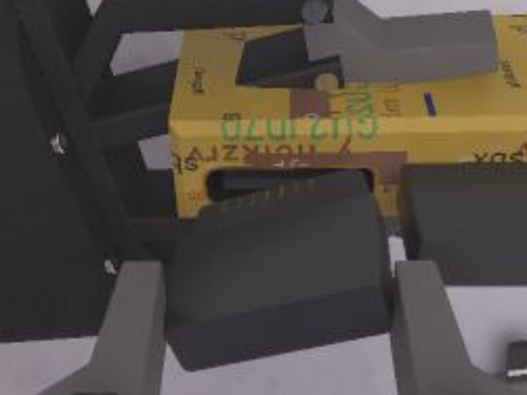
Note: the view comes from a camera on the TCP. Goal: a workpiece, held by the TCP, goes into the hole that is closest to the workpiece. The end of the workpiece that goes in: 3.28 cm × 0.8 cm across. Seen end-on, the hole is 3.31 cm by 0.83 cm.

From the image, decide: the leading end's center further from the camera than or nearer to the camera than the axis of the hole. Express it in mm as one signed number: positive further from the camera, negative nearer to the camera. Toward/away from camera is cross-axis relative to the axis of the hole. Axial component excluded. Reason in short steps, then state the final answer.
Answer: Leading end at (281, 203), hole at (289, 185)
Gap along the axis ≈ 7.9 mm
Pushed straight in, it lands at (281, 178)
Its miss has a component of 7.3 px nearer to the camera
Scale that way ≈ 4.13 px/mm
Offset = 7.3 / 4.13 = 1.8 mm
Answer: -1.8

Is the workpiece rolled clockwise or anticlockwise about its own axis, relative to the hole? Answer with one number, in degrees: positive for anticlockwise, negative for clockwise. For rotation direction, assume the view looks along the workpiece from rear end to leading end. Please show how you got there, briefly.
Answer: Across its leading end, its midline runs from (201, 223) to (366, 181)
Matched to the hole, that would run from (195, 202) to (369, 204)
So it's rolled about 18° anticlockwise
Answer: +18

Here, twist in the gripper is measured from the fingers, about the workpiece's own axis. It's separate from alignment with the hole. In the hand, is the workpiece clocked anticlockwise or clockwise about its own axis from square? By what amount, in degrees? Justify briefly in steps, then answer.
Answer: Across its leading end, its midline runs from (201, 223) to (366, 181)
Square in the fingers, that would run from (195, 202) to (369, 204)
So it's rolled about 18° anticlockwise
Answer: 18 deg anticlockwise

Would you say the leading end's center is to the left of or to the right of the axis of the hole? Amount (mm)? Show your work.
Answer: Leading end at (281, 203), hole at (289, 185)
Gap along the axis ≈ 7.9 mm
Pushed straight in, it lands at (281, 178)
Its miss has a component of 8.4 px to the left
Scale that way ≈ 5.1 px/mm
Offset = 8.4 / 5.1 = 1.6 mm
Answer: 1.6 mm left
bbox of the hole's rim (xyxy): [206, 167, 374, 203]
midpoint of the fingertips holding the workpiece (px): (277, 294)
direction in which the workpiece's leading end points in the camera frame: [0.09, -0.64, 0.76]
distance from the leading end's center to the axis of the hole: 2.4 mm
